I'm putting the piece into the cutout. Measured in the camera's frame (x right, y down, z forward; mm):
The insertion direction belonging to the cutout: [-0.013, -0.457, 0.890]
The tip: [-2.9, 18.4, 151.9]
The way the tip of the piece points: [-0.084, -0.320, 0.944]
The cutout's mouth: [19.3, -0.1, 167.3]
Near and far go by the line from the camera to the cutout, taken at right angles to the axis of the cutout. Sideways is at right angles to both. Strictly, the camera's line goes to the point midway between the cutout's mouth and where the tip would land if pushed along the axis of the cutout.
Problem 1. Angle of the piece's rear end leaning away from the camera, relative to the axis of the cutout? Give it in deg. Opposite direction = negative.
-7.9
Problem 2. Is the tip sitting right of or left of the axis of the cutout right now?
left
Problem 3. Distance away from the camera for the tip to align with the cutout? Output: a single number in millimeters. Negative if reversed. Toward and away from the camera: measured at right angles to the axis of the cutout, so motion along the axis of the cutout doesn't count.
-6.6
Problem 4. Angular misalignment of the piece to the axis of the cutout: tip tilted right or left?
left
